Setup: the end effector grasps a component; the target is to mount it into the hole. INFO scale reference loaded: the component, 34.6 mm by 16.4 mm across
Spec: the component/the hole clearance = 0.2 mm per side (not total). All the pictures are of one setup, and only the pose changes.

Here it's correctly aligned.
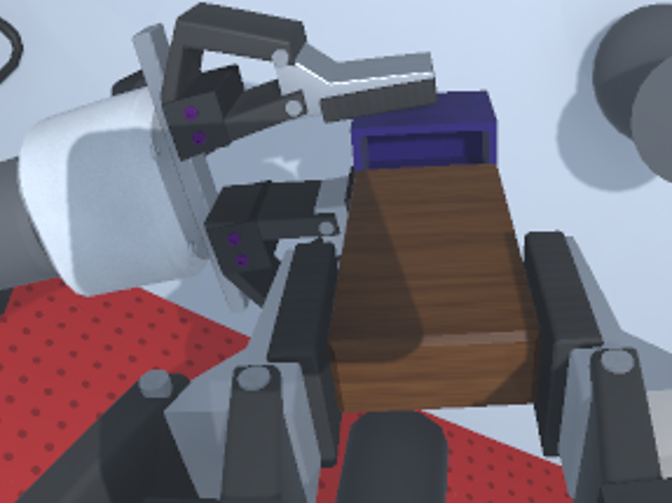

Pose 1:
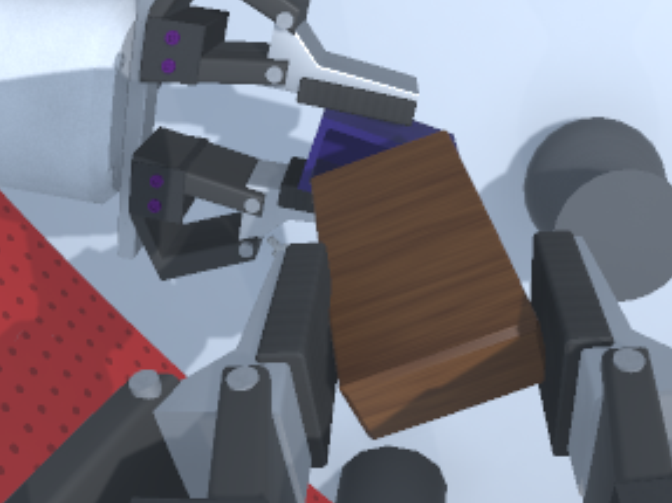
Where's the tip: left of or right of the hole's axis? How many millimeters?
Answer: 2.1 mm right
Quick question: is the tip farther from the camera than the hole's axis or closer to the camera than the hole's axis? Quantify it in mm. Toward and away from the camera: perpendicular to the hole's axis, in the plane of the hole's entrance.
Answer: 6.1 mm closer
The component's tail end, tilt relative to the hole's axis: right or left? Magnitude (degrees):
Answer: 9.5° right
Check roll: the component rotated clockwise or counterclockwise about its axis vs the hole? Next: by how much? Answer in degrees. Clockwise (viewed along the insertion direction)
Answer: 38.8° counterclockwise
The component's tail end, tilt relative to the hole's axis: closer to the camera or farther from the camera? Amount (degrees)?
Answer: 10.1° farther
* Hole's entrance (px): x=379, y=176
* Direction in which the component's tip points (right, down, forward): [-0.20, -0.67, 0.72]
